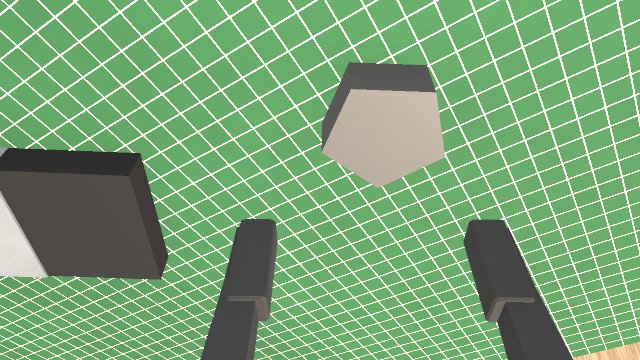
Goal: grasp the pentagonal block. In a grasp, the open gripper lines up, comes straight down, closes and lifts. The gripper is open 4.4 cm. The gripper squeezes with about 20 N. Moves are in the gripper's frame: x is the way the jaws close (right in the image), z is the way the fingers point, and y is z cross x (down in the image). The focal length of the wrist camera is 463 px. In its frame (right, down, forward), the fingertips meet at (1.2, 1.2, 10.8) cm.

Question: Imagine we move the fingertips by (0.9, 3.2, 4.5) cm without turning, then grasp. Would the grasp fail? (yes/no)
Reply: yes
